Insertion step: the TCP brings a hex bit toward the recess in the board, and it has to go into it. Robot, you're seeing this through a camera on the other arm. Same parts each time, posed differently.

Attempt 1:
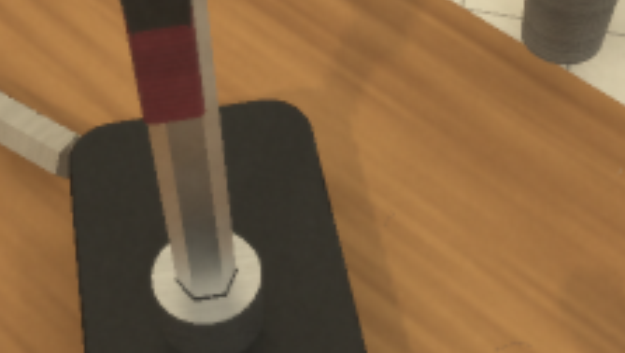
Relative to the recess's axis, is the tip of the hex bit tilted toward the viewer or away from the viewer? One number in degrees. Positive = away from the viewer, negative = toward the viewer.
0

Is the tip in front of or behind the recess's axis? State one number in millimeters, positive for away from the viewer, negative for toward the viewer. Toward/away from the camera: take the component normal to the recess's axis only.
0.0

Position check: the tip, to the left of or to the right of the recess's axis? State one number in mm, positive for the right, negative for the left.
0.0

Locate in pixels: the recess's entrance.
(206, 274)

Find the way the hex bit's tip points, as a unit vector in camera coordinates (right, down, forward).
[0.06, 0.61, 0.79]

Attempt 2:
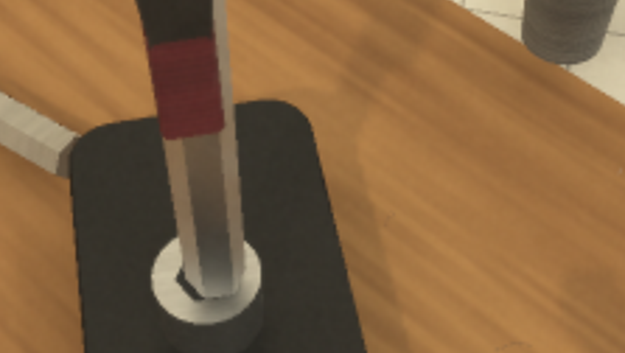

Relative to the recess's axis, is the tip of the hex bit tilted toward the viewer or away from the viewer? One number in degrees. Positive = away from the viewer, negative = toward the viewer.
2

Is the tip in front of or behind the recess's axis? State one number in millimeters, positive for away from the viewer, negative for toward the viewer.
-1.4

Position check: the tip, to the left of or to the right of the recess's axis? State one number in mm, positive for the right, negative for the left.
1.5

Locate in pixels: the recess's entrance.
(206, 274)

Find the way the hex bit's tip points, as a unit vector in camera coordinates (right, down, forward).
[0.05, 0.59, 0.81]

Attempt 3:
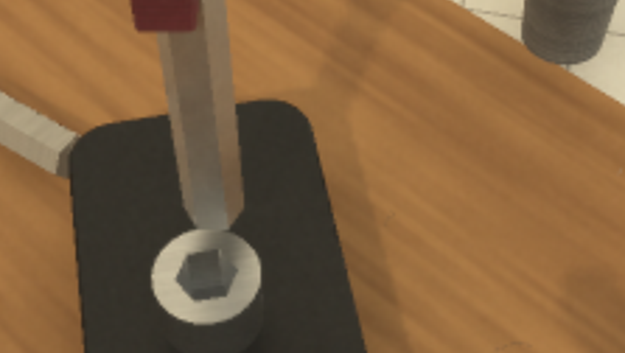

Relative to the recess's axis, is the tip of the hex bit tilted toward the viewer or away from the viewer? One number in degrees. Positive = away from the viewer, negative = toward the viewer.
0

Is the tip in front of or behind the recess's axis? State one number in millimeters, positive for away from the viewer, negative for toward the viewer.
8.3

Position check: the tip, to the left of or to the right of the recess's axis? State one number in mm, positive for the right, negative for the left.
2.7

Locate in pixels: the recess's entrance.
(206, 274)

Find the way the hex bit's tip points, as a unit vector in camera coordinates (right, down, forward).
[0.06, 0.61, 0.79]

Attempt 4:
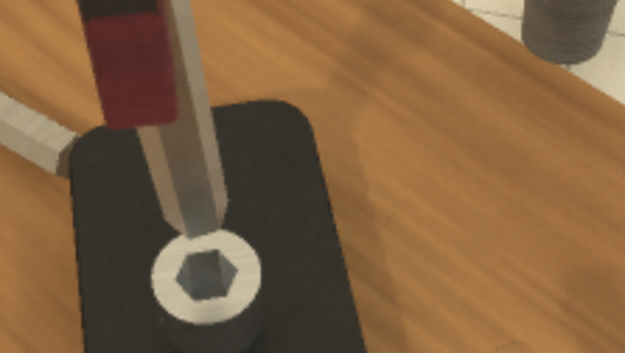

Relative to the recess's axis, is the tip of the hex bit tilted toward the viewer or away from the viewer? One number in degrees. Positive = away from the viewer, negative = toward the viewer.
10

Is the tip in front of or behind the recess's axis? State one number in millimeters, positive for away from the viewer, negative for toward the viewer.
0.0

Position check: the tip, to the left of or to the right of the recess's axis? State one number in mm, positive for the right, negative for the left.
0.0

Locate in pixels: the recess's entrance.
(206, 274)

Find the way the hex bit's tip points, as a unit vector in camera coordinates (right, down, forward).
[0.08, 0.46, 0.88]

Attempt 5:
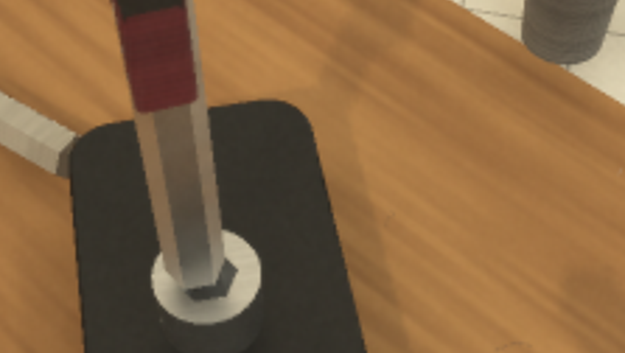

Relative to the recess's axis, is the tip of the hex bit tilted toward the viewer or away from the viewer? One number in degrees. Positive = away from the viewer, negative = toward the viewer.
0

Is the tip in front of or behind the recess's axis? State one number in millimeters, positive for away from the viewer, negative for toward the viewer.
-0.1

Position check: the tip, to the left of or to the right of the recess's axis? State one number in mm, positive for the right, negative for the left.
-1.5

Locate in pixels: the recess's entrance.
(206, 274)

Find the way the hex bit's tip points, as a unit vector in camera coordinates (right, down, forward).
[0.06, 0.61, 0.79]

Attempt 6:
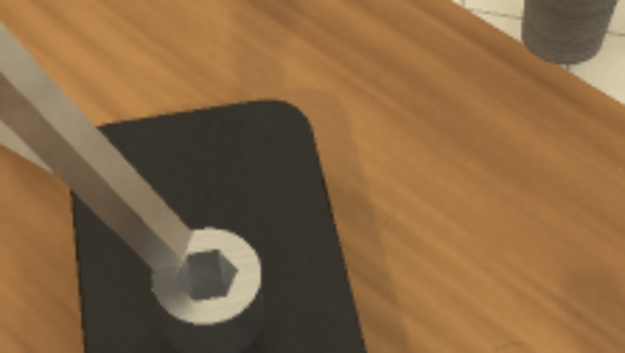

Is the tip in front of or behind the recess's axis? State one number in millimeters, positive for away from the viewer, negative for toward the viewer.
2.9

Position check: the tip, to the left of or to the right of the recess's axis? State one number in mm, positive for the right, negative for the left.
-5.5

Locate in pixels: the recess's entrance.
(206, 274)

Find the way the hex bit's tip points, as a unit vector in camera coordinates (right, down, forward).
[0.40, 0.53, 0.75]

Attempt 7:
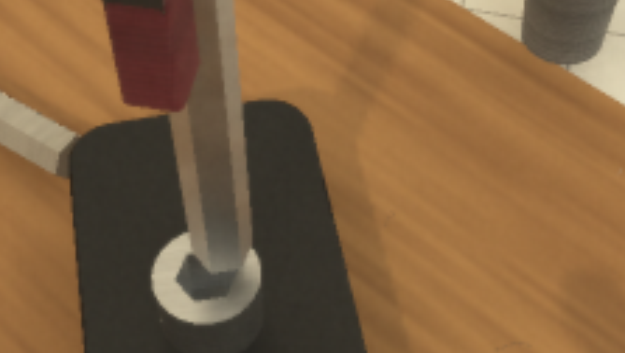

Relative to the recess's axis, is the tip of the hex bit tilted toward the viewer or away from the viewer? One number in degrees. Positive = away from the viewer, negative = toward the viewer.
3

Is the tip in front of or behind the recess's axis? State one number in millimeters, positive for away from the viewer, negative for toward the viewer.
1.1

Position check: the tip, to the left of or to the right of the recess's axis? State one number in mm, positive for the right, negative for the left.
3.1

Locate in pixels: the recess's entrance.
(206, 274)

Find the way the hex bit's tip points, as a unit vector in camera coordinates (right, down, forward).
[0.06, 0.57, 0.82]

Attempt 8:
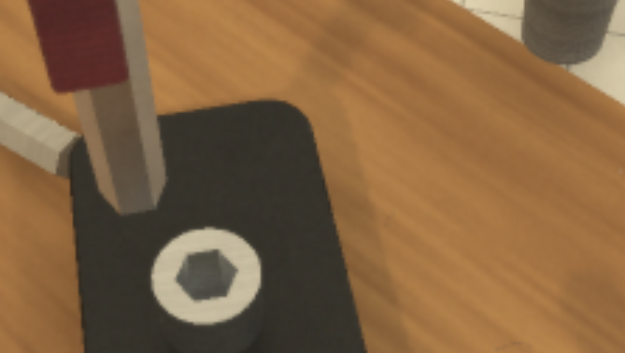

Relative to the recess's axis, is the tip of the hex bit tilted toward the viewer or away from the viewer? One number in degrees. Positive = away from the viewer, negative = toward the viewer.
11

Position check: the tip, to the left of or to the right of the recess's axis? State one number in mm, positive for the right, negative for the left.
-8.5

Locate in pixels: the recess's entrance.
(206, 274)

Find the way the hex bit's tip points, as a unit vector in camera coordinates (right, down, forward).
[0.02, 0.46, 0.89]
